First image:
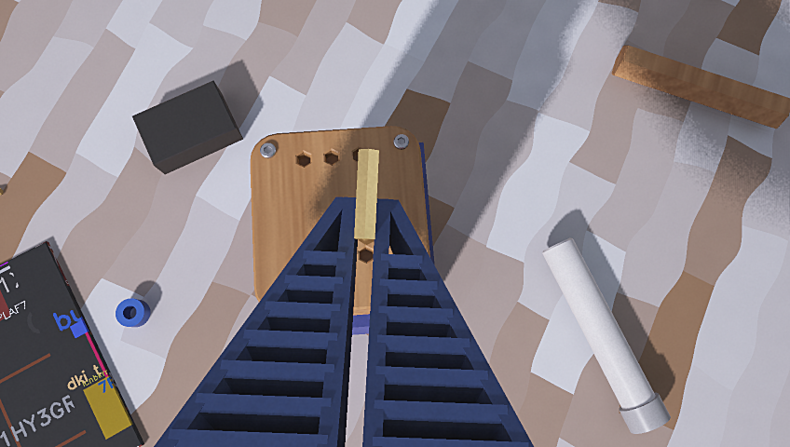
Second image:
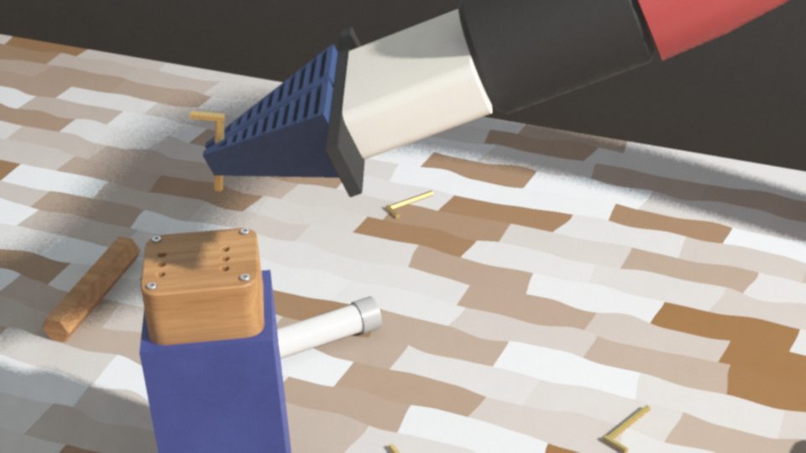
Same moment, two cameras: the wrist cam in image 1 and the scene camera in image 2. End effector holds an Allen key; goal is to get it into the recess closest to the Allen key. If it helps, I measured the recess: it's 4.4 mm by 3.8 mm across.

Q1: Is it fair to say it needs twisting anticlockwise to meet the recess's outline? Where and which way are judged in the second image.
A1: Yes

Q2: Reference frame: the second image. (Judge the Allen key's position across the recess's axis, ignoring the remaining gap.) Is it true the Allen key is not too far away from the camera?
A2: No

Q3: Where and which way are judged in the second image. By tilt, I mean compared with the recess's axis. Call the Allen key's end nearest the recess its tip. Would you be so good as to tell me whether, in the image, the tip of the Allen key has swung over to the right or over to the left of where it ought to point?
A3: It has swung 7.6° over to the left.

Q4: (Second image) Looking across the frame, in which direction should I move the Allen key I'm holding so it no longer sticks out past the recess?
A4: To the left.
